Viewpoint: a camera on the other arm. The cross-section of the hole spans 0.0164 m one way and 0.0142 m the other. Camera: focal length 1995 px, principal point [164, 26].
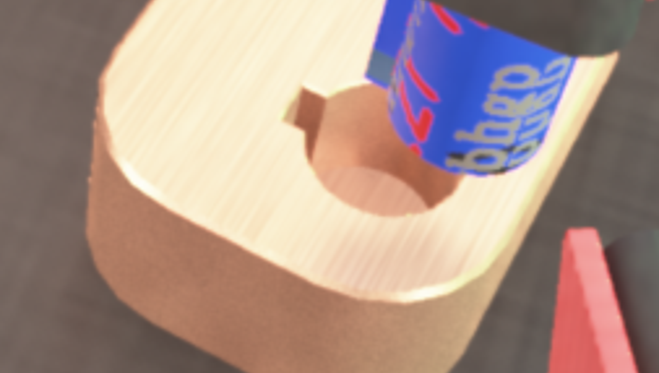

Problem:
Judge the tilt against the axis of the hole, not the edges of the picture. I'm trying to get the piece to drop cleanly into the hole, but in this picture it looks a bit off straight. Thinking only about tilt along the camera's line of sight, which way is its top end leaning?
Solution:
Away from the camera

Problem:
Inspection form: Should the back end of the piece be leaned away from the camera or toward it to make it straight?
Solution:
The back end should be leaned 2° toward the camera.

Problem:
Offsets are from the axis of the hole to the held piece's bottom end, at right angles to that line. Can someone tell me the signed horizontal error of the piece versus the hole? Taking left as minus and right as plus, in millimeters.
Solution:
+6 mm

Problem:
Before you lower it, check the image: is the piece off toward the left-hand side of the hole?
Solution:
No

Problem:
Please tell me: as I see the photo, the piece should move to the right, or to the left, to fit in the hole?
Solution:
To the left

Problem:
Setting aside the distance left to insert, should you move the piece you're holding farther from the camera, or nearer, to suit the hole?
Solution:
Farther
